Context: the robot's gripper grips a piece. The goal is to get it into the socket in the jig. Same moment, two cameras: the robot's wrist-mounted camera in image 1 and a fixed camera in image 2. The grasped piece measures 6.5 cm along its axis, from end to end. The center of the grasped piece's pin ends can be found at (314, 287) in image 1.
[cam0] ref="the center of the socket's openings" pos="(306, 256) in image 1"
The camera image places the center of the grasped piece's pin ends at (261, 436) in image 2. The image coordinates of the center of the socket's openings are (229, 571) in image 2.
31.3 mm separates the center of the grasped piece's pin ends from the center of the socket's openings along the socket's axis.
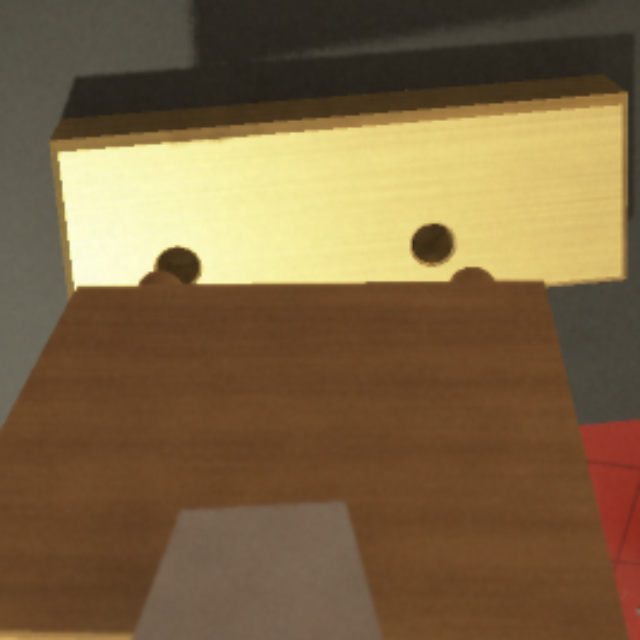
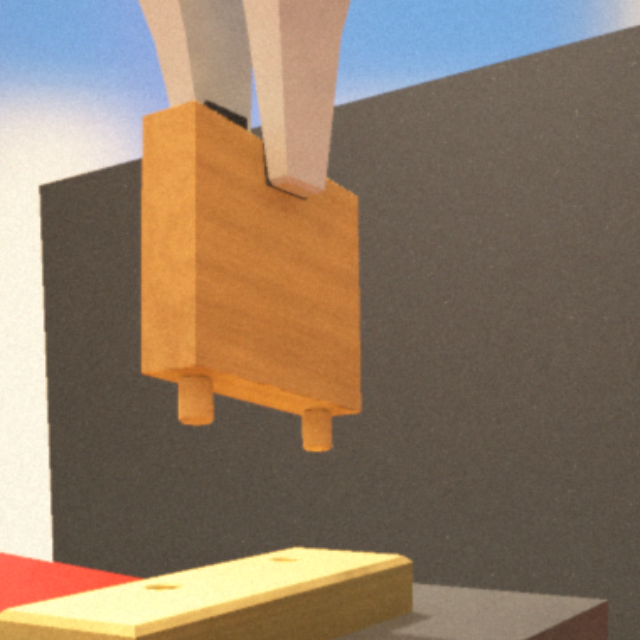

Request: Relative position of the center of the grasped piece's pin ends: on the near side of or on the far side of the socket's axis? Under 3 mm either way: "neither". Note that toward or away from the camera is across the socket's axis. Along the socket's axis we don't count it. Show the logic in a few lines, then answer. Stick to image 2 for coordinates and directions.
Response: Image 2: leading end at (261, 436), socket at (229, 571)
Image 1: leading end at (314, 287), socket at (306, 256)
Let g be the gap along the axis, d the offset away from image 2's camera, and s the offset to the right in image 2
s ≈ 7.9 mm
In image 2 it looks 30.2 mm out along the axis: 0.99 g + 0.15 d = 30.2
In image 1 it looks 0.4 mm across the axis (right is positive): -0.86 d - 0.51 s = 0.4
Solving: g = 31.3 mm, d = -5.2 mm
So: Near side
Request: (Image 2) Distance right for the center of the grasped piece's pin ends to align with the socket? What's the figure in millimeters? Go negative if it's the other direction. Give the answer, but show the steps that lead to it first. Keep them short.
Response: Leading end at (261, 436), socket at (229, 571)
Gap along the axis ≈ 31.3 mm
Pushed straight in, it lands at (264, 574)
Its miss has a component of 34.5 px right
Scale that way ≈ 4.38 px/mm
Offset = 34.5 / 4.38 = 7.9 mm
So: -7.9
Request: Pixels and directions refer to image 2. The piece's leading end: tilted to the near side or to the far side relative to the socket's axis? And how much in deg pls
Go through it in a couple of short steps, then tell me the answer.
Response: If it were straight, the piece would be seen about 88° from end-on
It's seen about 99° from end-on
Its back end leans 99 - 88 = 11° to the far side, so its leading end points to the near side
So: Near side, 11°
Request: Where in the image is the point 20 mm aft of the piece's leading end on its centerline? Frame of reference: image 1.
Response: (302, 374)
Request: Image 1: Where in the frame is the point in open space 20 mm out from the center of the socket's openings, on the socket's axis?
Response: (316, 309)
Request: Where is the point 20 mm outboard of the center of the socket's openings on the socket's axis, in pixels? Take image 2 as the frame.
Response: (227, 485)
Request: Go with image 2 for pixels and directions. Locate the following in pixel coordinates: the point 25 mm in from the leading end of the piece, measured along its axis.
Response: (260, 328)
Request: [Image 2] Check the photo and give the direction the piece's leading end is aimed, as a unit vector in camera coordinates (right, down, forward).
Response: [0.02, 0.99, -0.10]
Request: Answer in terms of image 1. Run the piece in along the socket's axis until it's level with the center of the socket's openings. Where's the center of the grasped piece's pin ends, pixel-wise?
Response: (300, 207)
